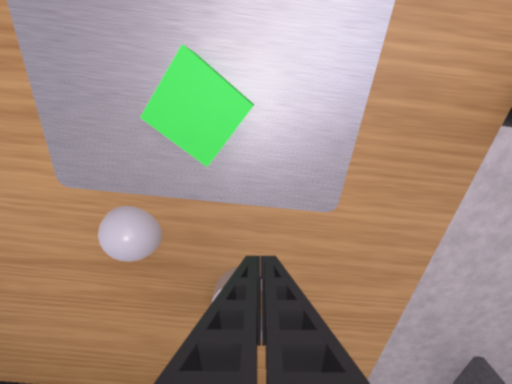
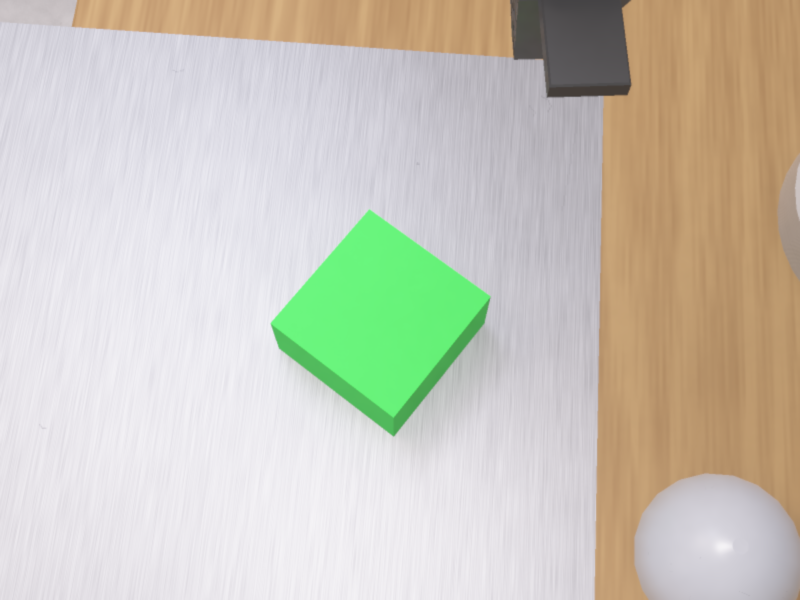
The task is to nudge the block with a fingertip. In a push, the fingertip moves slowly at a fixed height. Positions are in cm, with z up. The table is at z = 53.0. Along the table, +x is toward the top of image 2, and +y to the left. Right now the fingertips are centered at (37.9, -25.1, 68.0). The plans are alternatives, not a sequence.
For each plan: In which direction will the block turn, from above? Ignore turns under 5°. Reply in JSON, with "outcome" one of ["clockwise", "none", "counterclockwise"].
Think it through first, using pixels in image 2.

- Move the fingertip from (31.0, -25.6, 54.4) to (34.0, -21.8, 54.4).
Center of mass: (381, 323)
Path: (518, 363) to (426, 296)
Looking along the push, its line passes 2.3 cm right of the center of mass.
Pushing on the right turns it counterclockwise.
Answer: {"outcome": "counterclockwise"}

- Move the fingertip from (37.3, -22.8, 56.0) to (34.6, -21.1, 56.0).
Center of mass: (381, 323)
Path: (451, 212) to (411, 270)
The line of the push goes through the center of mass.
That leaves almost no lever to turn it.
Answer: {"outcome": "none"}

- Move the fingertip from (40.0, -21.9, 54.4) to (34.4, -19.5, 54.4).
Center of mass: (381, 323)
Path: (429, 171) to (373, 287)
Looking along the push, its line passes 1.0 cm right of the center of mass.
Pushing on the right turns it counterclockwise.
Answer: {"outcome": "counterclockwise"}
